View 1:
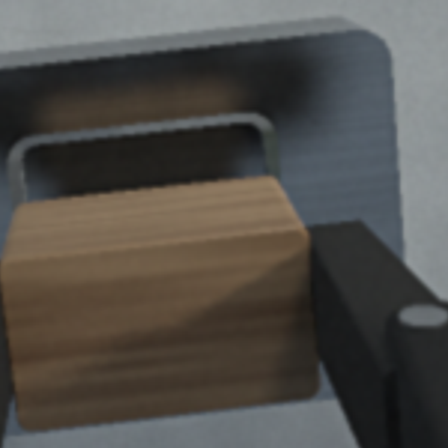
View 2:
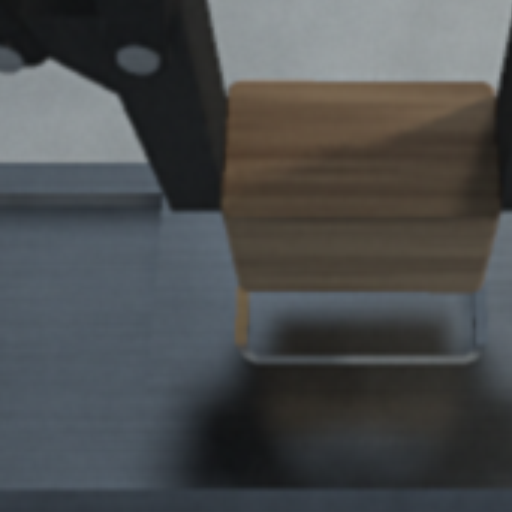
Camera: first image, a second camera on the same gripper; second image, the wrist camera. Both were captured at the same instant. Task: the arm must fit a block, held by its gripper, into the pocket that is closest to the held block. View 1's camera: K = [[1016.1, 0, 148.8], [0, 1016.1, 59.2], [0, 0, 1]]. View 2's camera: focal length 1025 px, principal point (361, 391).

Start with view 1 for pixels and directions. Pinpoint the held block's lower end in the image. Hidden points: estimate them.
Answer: (153, 265)
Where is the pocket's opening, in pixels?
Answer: (148, 210)
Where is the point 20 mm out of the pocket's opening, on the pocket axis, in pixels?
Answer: (153, 251)
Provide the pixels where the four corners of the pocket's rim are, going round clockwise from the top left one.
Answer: (16, 149), (264, 122), (277, 269), (35, 296)
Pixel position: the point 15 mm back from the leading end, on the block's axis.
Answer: (158, 306)
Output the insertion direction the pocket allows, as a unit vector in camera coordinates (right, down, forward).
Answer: [-0.03, -0.17, 0.99]
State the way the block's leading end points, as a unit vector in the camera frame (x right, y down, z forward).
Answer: [-0.04, -0.17, 0.99]
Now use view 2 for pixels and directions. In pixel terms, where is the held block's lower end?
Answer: (360, 228)
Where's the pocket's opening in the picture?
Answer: (361, 287)
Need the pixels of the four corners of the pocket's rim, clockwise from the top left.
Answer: (250, 225), (472, 225), (478, 352), (245, 352)
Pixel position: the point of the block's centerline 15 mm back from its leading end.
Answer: (361, 177)
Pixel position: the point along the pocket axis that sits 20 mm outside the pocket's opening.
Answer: (361, 232)
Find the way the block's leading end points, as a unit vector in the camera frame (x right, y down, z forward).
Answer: [-0.01, 0.36, 0.93]
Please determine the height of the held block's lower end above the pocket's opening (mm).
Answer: 23
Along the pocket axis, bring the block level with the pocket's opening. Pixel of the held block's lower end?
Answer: (360, 292)
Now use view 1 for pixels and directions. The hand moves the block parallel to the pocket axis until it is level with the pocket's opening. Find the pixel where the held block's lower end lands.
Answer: (148, 216)
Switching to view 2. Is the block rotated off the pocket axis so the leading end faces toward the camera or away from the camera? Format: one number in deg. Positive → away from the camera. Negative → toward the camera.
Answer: 0
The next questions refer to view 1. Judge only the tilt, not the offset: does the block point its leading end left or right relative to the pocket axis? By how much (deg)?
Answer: 0°
